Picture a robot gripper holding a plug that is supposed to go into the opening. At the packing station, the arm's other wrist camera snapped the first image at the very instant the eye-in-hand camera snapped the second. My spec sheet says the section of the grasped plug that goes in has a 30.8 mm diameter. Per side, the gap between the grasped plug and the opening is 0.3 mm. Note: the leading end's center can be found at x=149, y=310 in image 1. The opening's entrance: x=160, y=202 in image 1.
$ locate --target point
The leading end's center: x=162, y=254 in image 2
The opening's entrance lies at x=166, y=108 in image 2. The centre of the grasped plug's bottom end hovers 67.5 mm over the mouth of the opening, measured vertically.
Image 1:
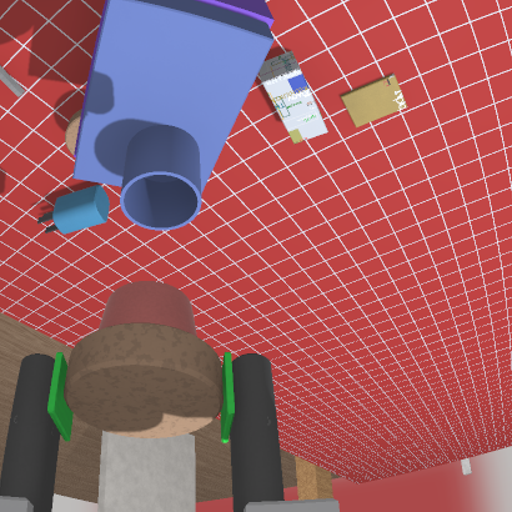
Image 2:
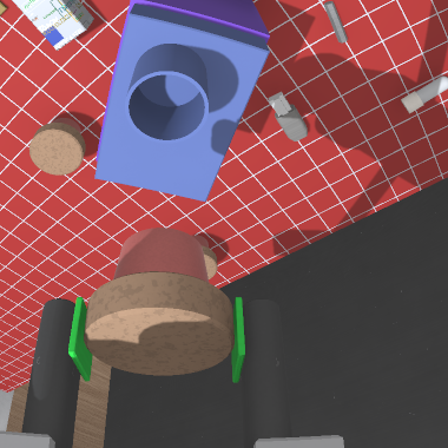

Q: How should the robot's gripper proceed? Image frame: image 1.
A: Swing the plug's back end 6° away from the viewer, pivoting on its leading end. Shift the plug 2 mm to the right and 17 mm away from the viewer. Then push it straight in.
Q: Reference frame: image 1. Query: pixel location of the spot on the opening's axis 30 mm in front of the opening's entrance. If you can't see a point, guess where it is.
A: x=158, y=255
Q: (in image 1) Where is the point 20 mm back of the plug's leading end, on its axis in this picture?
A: x=145, y=364
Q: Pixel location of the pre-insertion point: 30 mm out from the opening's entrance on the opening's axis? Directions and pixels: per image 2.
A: x=162, y=146
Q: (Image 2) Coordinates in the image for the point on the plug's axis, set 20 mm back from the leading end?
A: x=160, y=307
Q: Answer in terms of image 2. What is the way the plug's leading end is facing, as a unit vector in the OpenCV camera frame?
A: [-0.01, -0.86, 0.51]
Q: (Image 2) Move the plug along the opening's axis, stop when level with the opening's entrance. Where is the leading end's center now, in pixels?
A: x=170, y=143
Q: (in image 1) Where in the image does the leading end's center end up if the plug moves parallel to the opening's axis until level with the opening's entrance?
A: x=156, y=171
